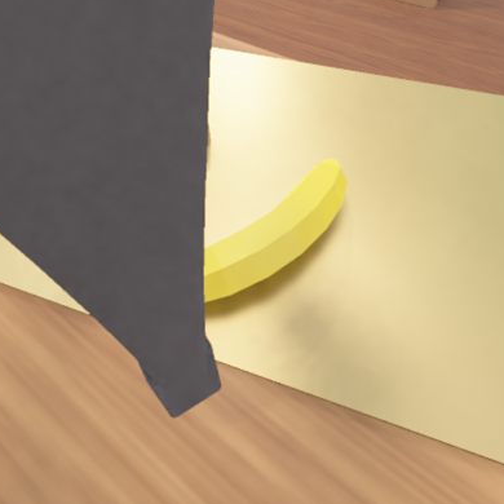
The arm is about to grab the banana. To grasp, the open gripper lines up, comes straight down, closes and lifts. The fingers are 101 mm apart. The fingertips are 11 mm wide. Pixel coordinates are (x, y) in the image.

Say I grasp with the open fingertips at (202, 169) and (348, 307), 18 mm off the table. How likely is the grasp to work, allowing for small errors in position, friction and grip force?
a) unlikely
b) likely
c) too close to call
c
